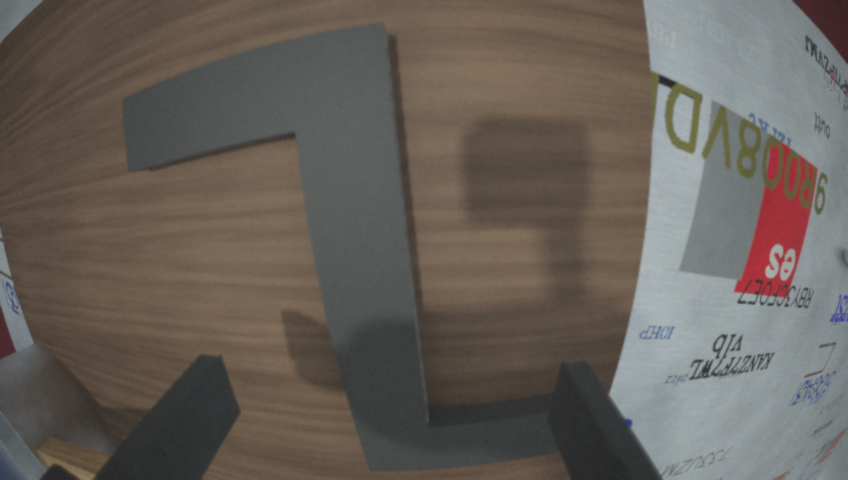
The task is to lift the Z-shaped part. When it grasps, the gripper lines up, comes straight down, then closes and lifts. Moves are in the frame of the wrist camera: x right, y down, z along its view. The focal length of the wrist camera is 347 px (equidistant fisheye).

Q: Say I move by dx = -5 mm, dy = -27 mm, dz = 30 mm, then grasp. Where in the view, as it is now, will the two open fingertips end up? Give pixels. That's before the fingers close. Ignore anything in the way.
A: [253, 281] and [512, 283]

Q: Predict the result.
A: It's held firmly, and lifts cleanly.

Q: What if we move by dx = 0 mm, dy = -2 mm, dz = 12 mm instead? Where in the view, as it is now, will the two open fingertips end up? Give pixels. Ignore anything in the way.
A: [249, 365] and [540, 370]

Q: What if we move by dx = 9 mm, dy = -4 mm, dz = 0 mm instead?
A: [255, 376] and [584, 376]

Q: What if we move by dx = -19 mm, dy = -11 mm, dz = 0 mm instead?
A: [176, 341] and [485, 359]

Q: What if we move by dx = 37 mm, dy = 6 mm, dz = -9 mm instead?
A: [348, 435] and [674, 403]

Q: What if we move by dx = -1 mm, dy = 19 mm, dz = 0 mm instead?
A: [239, 440] and [542, 450]
